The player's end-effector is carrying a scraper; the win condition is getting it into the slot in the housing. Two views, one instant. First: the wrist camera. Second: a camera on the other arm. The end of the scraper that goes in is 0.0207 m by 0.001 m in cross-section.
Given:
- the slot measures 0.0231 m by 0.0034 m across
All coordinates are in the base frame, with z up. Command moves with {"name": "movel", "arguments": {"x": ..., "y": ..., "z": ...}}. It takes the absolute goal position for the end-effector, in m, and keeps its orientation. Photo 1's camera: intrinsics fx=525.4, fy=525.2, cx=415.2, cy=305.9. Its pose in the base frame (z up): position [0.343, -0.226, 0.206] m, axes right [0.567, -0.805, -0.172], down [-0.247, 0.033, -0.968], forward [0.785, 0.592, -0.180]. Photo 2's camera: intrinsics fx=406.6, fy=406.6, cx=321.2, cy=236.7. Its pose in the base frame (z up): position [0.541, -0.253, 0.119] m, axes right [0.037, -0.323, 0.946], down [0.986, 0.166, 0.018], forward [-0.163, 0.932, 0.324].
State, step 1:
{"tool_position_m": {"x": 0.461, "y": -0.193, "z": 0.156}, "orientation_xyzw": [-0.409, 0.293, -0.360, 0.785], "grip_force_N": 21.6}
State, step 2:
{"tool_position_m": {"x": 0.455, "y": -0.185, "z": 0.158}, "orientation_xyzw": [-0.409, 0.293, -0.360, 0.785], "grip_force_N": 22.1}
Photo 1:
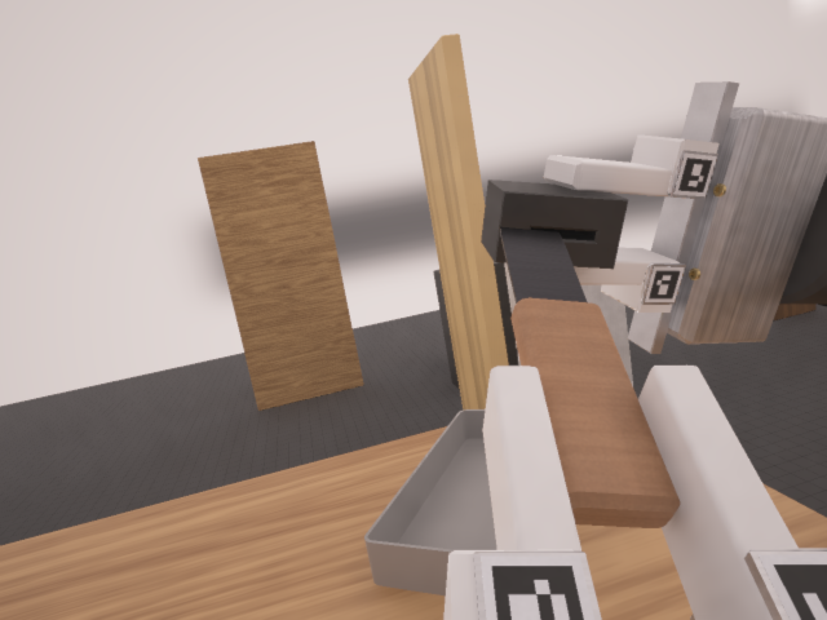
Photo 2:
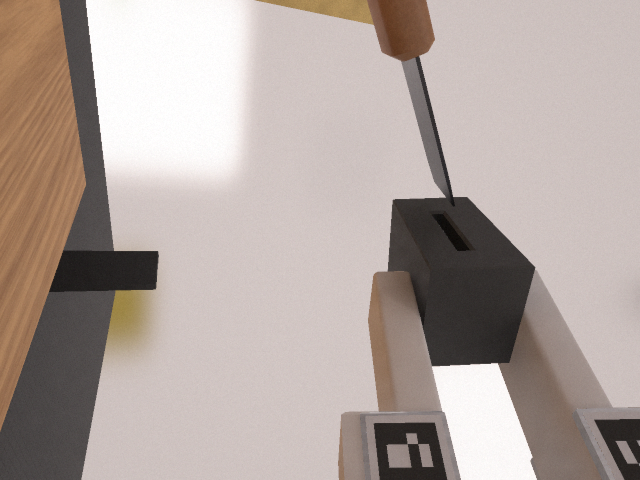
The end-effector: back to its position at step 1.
{"name": "movel", "arguments": {"x": 0.461, "y": -0.193, "z": 0.156}}
